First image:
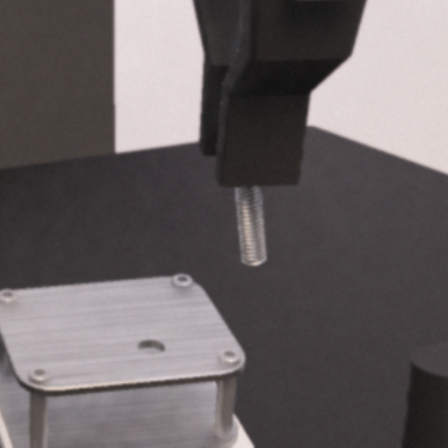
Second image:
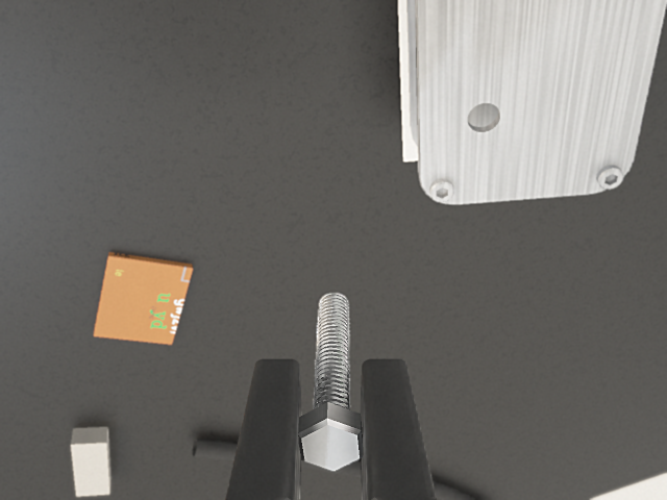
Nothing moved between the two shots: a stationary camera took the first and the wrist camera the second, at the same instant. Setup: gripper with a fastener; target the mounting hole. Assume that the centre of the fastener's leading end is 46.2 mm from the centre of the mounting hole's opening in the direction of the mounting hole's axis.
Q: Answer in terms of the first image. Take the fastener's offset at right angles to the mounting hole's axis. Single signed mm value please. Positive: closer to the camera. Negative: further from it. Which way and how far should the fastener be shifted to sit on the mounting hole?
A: -29.5
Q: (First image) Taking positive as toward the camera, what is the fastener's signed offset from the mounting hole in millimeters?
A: +29.5 mm
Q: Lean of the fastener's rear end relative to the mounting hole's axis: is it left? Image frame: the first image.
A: Yes
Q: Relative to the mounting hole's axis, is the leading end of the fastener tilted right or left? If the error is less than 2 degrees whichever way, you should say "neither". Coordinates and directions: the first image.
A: Right
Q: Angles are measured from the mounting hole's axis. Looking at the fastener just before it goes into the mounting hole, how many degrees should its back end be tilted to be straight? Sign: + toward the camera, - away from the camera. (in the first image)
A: -3°
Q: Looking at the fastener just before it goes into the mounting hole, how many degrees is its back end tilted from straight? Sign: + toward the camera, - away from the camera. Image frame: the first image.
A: +3°
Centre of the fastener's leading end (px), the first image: (253, 259)
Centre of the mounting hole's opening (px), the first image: (151, 347)
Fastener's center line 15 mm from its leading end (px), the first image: (249, 205)
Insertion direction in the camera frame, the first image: [0.01, 0.91, 0.41]
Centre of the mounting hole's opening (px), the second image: (483, 117)
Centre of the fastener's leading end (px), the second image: (333, 304)
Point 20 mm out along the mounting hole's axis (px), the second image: (500, 163)
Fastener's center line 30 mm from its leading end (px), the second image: (331, 412)
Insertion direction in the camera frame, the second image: [0.00, -0.64, 0.77]
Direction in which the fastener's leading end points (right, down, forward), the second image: [0.02, -0.51, 0.86]
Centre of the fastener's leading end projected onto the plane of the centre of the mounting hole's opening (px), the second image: (333, 174)
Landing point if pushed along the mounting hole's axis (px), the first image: (239, 418)
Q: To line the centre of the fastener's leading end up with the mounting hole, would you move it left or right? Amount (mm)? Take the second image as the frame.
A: Right, 37.3 mm
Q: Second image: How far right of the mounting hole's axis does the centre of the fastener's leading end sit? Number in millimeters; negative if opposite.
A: -37.3
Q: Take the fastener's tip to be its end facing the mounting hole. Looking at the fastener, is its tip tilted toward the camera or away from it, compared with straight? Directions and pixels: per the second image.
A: away
